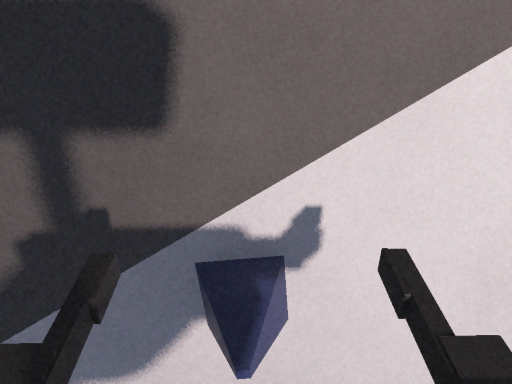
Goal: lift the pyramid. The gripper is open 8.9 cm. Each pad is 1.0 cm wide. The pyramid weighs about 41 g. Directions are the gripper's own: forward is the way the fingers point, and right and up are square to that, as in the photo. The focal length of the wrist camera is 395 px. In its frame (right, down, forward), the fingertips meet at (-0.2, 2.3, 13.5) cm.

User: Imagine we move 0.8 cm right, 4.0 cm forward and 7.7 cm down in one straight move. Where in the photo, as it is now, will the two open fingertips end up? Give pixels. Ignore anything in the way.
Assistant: (181, 328) and (350, 325)

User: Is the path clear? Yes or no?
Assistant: Yes

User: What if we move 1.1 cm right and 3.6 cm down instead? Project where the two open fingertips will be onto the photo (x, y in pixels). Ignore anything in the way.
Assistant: (163, 334) and (392, 331)
